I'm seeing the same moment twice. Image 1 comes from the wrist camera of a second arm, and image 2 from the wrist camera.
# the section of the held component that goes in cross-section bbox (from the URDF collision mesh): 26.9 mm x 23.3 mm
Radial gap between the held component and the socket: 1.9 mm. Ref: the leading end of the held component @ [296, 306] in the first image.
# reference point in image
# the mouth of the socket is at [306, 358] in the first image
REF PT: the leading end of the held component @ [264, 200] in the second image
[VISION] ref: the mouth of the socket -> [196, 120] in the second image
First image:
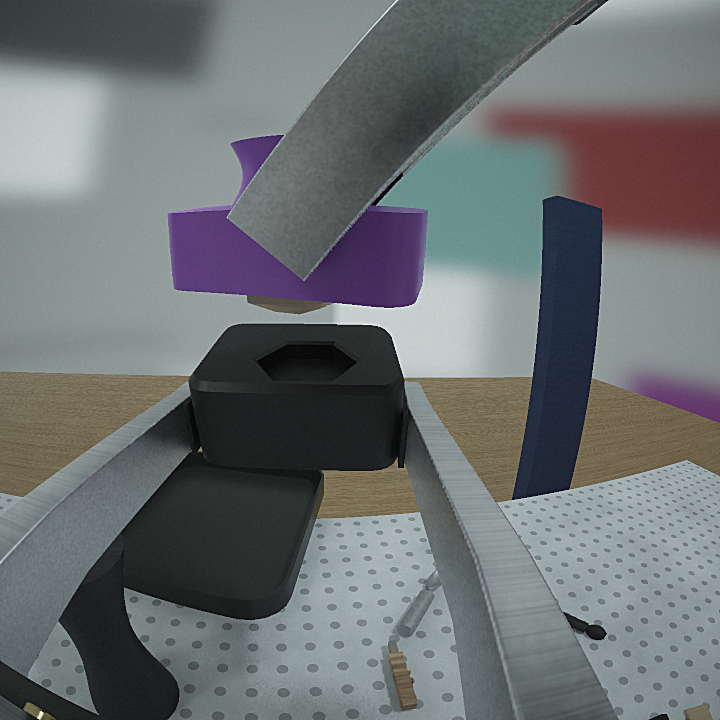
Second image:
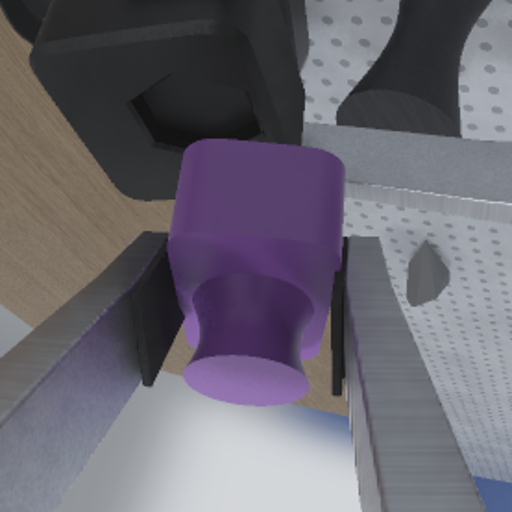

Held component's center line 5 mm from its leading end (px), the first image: [295, 286]
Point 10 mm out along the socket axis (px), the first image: [305, 327]
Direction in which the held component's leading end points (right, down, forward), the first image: [-0.03, 0.91, 0.42]
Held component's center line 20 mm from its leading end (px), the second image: [254, 289]
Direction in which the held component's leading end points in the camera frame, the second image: [0.02, -0.86, 0.51]
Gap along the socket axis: 22.1 mm
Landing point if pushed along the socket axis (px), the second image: [273, 115]
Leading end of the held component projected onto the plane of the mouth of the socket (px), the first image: [298, 387]

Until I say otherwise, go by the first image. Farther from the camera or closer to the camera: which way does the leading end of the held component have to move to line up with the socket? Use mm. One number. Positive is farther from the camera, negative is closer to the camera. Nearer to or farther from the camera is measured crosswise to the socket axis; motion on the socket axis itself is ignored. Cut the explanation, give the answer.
18.0

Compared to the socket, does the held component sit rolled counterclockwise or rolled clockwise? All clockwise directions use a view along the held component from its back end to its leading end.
Clockwise
